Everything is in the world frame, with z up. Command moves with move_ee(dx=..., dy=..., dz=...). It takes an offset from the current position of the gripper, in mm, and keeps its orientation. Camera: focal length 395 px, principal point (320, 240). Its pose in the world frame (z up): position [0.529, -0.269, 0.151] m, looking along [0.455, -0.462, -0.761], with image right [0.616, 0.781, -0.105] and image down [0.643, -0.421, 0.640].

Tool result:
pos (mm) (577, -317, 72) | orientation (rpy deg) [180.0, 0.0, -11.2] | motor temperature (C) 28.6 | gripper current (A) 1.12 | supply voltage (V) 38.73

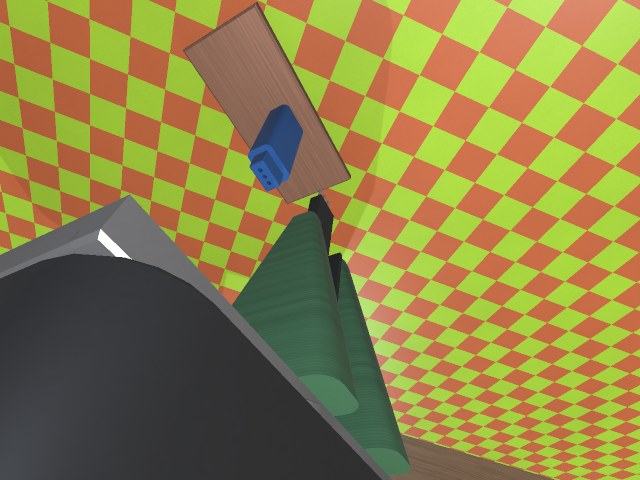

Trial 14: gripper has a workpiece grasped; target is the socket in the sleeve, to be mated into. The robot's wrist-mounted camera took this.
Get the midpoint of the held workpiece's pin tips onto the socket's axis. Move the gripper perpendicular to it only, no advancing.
move_ee(dx=-15, dy=-13, dz=0)

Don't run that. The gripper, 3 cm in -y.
move_ee(dx=0, dy=-30, dz=0)
